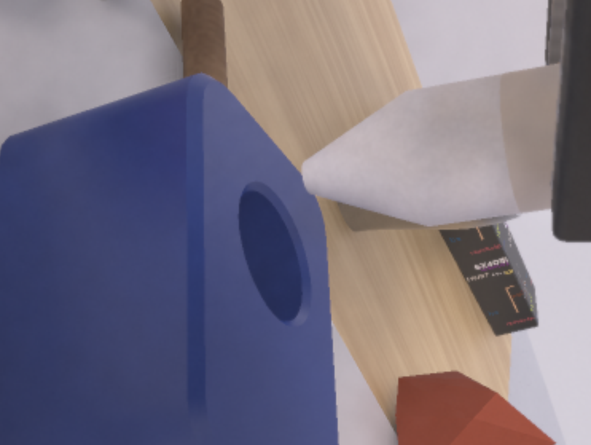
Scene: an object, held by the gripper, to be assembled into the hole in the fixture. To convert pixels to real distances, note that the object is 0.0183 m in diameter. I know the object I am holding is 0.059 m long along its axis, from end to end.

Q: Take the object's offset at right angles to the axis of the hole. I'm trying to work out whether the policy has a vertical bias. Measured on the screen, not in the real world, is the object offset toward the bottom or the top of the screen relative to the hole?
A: Top

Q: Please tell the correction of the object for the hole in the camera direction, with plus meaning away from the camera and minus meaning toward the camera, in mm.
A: +7.3 mm

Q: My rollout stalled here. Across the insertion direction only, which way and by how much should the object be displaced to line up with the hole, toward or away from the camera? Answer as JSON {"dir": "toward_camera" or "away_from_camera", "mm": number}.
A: {"dir": "away_from_camera", "mm": 7.3}

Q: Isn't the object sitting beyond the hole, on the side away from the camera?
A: No

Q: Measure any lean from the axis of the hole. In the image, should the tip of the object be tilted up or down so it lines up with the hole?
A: down

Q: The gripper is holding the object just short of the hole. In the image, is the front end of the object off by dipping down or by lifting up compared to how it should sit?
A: up
